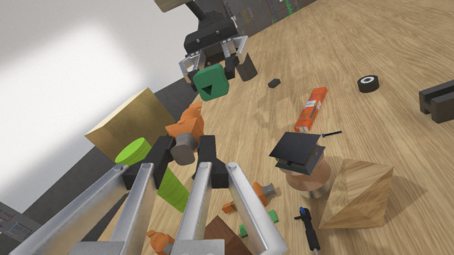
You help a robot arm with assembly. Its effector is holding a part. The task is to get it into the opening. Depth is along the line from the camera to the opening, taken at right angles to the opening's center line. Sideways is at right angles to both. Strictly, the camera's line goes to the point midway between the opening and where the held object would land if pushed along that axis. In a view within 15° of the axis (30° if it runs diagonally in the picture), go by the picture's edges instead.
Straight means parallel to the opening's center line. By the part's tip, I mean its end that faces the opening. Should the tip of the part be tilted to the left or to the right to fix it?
The tip should be tilted to the right.
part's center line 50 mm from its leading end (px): (190, 131)
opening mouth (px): (207, 90)
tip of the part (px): (197, 105)

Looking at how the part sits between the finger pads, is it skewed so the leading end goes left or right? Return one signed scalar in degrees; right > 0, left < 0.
0
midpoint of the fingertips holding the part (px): (188, 142)
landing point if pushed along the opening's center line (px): (206, 89)

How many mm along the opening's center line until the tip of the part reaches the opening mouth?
Unclear at this size: about 37 to 63 mm. A closer look would help.
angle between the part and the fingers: 0°
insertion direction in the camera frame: [0.07, -0.46, 0.88]
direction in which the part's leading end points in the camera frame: [-0.01, -0.49, 0.87]
